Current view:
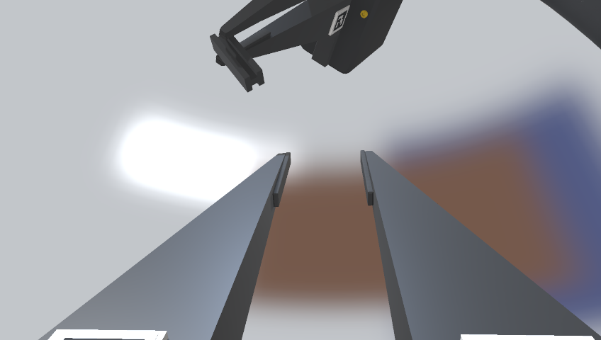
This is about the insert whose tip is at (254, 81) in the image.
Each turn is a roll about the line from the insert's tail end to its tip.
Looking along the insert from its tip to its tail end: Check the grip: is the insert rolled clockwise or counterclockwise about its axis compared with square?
counterclockwise

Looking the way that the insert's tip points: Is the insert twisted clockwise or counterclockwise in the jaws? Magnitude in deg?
clockwise, 20°

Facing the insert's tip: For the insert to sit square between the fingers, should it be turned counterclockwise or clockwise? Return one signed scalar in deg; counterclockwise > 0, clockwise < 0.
-20
